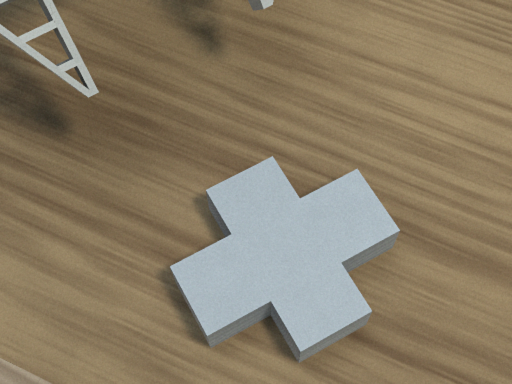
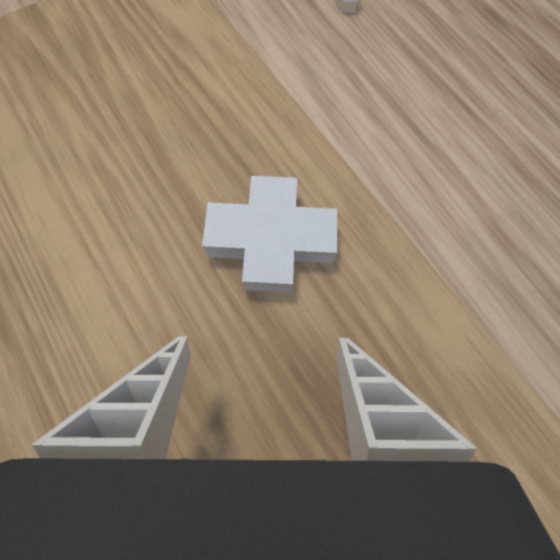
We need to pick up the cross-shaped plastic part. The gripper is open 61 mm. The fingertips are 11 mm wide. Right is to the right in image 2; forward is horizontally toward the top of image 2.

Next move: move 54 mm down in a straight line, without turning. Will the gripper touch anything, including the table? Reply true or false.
true
